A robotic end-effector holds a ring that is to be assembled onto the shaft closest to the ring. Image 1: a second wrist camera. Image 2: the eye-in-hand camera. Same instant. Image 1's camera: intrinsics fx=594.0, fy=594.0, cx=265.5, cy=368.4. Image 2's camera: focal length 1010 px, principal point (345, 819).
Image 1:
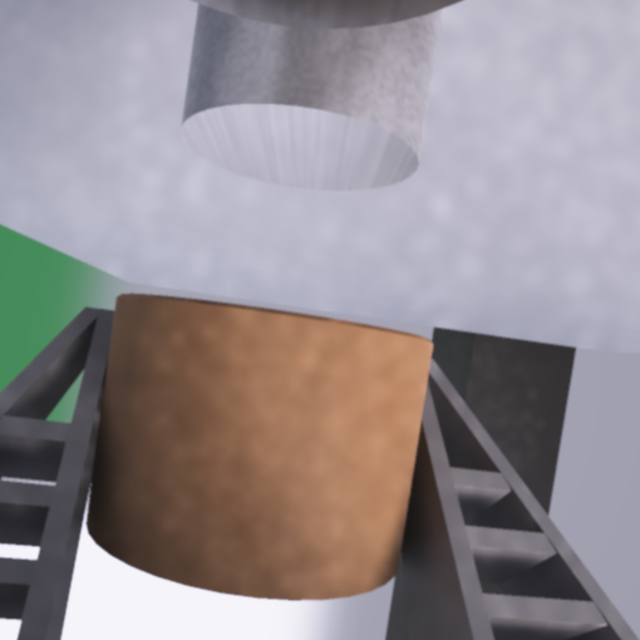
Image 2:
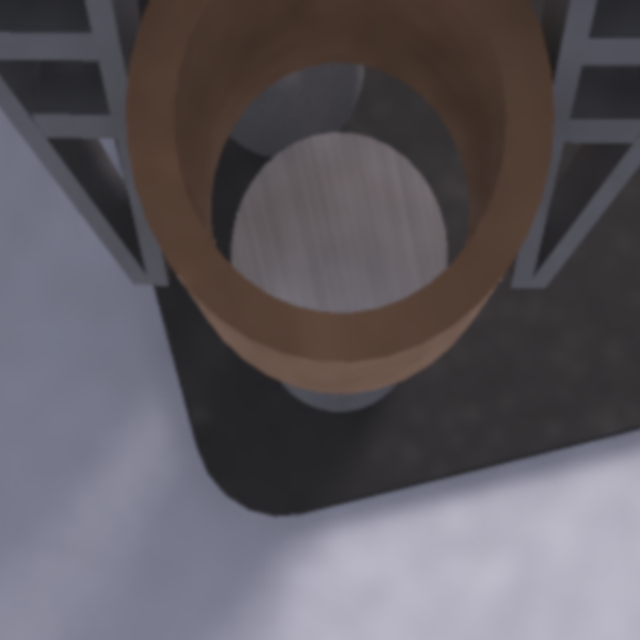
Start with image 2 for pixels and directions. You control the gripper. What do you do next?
It's lined up and straight, so slide it straight on.
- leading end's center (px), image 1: (274, 319)
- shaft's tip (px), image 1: (298, 155)
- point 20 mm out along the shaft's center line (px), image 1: (265, 381)
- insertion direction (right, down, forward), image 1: [0.14, -0.99, -0.04]
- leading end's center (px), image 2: (340, 214)
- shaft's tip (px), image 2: (339, 256)
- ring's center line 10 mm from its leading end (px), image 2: (340, 175)
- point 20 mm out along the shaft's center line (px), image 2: (339, 193)
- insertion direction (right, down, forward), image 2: [-0.01, -0.29, 0.96]
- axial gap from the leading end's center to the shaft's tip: 14.4 mm
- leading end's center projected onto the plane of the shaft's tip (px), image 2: (340, 257)
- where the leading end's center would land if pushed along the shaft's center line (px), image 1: (298, 155)

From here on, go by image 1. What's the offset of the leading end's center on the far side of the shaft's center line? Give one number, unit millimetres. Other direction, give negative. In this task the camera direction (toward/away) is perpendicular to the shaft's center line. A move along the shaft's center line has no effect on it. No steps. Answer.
0.0
